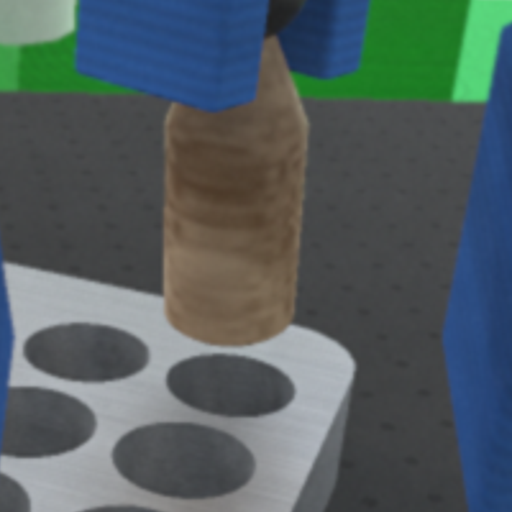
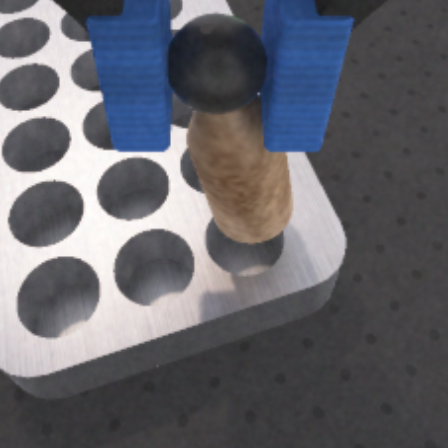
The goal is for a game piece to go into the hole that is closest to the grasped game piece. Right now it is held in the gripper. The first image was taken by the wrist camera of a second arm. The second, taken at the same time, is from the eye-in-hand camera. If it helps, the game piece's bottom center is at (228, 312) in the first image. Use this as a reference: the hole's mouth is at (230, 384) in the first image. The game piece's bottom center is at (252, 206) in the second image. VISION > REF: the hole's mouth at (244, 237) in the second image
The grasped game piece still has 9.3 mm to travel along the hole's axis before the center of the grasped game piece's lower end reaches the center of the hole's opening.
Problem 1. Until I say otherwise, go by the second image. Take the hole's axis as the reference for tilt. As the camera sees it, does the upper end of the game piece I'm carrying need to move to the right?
Yes

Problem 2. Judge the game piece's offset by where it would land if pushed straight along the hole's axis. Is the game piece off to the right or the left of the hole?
It's off to the right.

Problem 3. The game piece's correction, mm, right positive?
-2 mm

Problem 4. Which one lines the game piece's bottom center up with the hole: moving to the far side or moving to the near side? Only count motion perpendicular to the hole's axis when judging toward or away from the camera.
Near side

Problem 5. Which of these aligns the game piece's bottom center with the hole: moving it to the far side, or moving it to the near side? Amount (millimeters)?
3 mm to the near side
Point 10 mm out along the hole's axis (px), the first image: (238, 318)
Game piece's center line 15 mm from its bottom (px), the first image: (232, 213)
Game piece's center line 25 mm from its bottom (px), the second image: (236, 141)
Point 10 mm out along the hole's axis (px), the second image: (244, 216)
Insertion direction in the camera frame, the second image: [0.04, 0.64, 0.76]
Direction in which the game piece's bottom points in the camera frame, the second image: [0.18, 0.62, 0.76]
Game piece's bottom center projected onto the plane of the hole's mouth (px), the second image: (251, 226)
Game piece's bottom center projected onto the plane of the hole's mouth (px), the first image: (221, 373)

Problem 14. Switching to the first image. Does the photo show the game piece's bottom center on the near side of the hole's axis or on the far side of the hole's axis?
Far side
